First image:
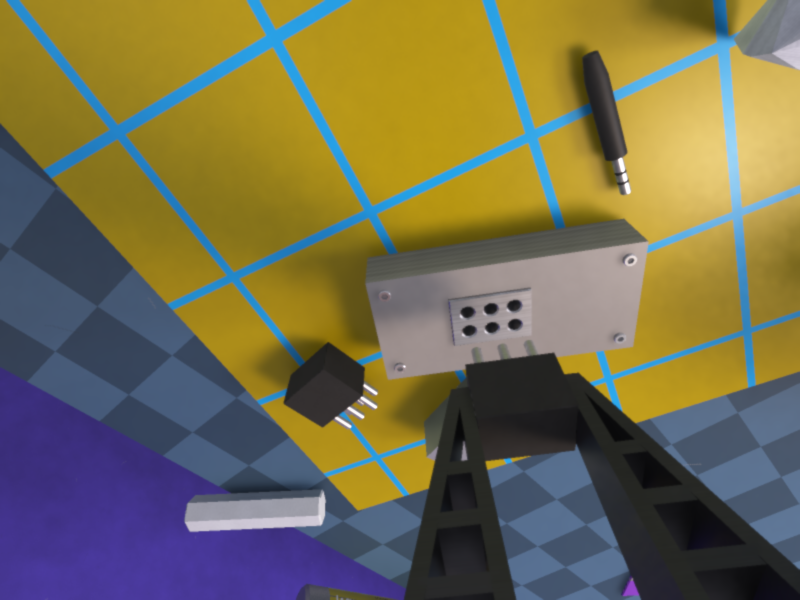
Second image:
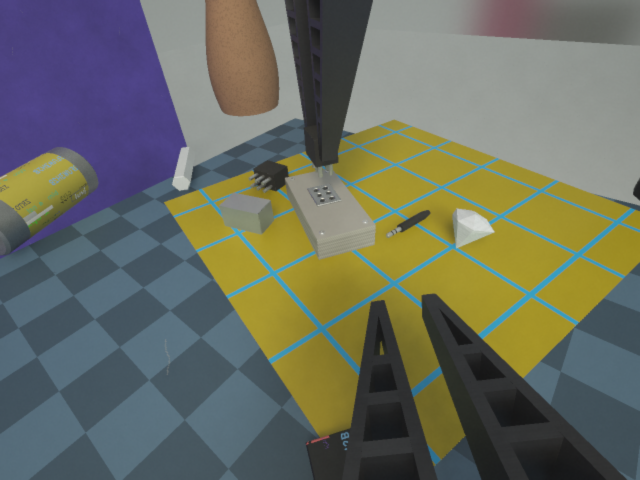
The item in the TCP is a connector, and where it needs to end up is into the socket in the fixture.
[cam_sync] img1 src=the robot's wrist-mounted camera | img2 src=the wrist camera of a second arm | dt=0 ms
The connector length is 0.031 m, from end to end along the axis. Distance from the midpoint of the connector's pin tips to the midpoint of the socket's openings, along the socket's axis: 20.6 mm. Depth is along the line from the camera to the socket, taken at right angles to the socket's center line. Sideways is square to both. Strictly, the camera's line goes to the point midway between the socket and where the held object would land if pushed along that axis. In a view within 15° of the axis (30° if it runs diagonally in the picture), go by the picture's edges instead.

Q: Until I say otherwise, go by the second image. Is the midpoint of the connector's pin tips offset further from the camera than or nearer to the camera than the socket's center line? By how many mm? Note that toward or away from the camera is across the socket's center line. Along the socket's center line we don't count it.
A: 0 mm
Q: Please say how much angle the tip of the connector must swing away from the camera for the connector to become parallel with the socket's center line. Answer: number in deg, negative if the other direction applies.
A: 0
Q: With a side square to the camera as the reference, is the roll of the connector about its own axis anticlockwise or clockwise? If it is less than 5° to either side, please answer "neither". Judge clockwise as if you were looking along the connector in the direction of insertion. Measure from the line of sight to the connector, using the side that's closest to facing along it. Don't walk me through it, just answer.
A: anticlockwise
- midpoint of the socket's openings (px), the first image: [491, 319]
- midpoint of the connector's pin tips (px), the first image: [502, 357]
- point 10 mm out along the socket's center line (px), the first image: [497, 336]
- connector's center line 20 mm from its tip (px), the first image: [517, 404]
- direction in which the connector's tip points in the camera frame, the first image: [-0.02, -0.54, 0.84]
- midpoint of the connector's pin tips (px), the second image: [322, 170]
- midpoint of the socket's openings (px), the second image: [323, 193]
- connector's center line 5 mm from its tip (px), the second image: [322, 164]
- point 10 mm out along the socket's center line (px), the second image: [323, 182]
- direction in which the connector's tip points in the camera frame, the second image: [0.06, 0.77, 0.64]
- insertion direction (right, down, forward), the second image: [0.06, 0.77, 0.64]
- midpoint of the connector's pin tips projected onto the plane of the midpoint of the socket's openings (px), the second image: [323, 193]
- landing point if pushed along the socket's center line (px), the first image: [490, 319]
